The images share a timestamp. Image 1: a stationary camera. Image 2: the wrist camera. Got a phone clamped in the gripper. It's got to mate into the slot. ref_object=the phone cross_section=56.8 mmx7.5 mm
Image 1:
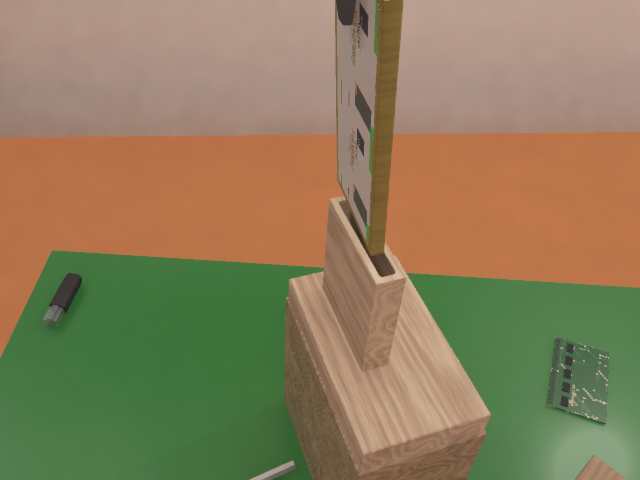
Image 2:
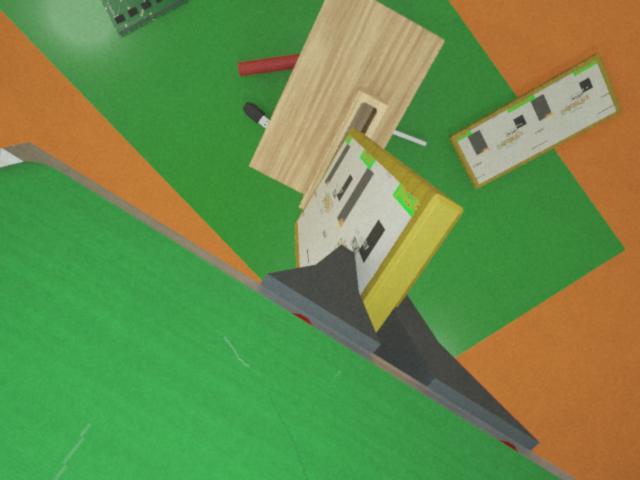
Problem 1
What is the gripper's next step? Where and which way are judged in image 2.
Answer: Swing the phone's back end 7.5° left, pivoting on its tip. Twist it 3.2° counterclockwise, as seen from its back end. Shift the phone 6.6 mm right and 10.3 mm up in the image. Then guide it straight in.
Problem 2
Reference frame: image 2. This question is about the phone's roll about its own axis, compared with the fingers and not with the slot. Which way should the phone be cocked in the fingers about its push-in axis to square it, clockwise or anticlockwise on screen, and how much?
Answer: clockwise, 2.5°
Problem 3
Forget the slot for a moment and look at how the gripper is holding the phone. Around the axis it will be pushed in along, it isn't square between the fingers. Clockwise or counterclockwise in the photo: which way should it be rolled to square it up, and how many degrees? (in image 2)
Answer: clockwise, 2.5 degrees
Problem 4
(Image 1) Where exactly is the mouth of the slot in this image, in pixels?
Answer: (365,235)
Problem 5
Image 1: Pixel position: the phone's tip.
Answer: (359,215)
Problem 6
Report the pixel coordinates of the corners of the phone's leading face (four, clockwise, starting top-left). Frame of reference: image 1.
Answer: (339,181), (348,179), (381,253), (371,255)
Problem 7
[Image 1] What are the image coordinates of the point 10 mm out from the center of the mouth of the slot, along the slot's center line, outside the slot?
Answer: (367,220)
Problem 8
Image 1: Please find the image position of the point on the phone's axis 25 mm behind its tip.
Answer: (360,181)
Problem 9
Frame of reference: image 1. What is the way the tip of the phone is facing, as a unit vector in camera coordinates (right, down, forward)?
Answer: [0.03, 0.63, 0.77]
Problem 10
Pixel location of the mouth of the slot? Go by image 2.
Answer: (342,159)
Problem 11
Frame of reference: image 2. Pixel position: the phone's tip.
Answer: (328,180)
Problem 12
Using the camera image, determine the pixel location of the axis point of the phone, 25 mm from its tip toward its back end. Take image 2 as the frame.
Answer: (332,192)
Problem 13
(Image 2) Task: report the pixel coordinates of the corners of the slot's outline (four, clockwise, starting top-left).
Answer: (362,101), (378,109), (323,212), (308,204)
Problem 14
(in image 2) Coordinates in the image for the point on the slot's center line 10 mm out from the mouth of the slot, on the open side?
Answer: (341,162)
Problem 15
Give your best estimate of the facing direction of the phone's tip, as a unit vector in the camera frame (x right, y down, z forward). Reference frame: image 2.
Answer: [-0.06, -0.33, 0.94]
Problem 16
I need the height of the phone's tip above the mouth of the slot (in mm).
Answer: 2.9
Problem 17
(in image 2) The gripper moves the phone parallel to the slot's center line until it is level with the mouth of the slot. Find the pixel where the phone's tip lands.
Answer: (328,179)
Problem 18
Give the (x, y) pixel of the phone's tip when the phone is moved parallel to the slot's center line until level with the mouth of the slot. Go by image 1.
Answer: (358,219)
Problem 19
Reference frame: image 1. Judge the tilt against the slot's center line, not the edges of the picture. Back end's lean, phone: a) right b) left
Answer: b
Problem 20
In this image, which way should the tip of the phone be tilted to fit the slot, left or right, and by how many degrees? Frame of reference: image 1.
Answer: Left, 3.6 degrees
